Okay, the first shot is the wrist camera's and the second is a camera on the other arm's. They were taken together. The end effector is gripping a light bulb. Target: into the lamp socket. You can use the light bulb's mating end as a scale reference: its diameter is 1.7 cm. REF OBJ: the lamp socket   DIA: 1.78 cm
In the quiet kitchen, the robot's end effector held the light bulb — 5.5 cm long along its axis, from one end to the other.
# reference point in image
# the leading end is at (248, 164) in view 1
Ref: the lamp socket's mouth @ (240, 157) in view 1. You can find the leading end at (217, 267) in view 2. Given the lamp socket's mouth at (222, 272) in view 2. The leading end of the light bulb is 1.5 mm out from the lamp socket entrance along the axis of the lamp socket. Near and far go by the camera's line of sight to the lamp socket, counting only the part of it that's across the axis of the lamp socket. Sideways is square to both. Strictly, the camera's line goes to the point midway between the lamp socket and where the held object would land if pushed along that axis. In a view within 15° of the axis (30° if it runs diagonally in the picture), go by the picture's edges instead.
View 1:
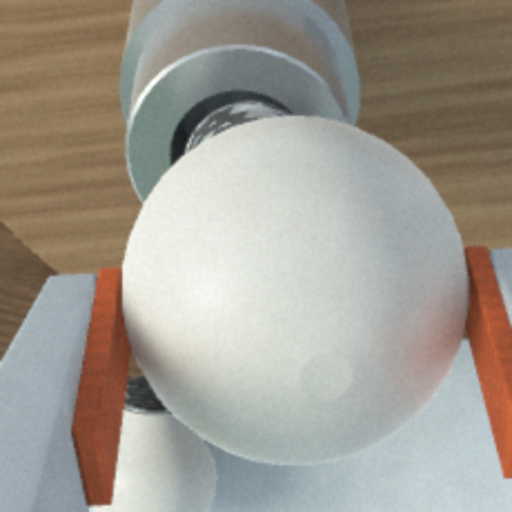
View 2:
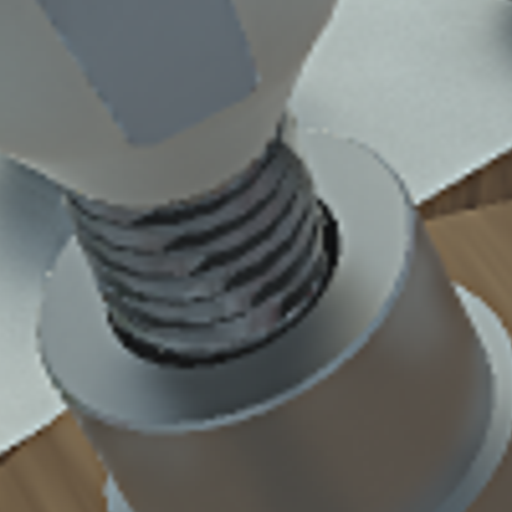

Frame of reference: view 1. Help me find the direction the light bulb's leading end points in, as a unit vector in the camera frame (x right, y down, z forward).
[-0.19, -0.54, 0.82]
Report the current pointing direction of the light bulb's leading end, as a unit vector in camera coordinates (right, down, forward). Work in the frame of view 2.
[0.12, 0.55, 0.82]
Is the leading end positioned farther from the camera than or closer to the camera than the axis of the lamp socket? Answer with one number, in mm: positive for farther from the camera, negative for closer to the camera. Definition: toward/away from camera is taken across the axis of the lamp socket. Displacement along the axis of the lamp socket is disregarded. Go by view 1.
0
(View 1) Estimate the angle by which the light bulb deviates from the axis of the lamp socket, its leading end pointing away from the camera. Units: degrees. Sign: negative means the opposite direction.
7
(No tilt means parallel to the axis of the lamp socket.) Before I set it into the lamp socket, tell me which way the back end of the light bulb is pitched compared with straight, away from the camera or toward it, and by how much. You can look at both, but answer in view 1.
Toward the camera by 7°
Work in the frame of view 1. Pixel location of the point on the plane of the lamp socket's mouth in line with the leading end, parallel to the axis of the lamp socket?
(248, 158)
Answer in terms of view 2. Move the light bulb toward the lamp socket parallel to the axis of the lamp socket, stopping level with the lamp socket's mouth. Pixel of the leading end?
(224, 281)
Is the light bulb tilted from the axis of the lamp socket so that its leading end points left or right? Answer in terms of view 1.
Left
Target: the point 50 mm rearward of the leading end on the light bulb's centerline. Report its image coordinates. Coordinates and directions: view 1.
(317, 351)
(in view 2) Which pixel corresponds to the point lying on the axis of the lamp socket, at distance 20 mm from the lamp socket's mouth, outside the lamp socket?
(113, 75)
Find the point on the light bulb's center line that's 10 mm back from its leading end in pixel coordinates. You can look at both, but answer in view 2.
(184, 176)
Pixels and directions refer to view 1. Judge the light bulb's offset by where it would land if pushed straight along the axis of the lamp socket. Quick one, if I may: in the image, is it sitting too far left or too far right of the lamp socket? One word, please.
right
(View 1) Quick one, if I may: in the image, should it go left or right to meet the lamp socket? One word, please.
left
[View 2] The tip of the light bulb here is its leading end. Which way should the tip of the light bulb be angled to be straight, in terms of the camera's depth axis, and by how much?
Toward the camera, 8°
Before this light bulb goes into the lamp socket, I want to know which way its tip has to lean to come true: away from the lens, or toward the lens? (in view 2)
Toward the lens
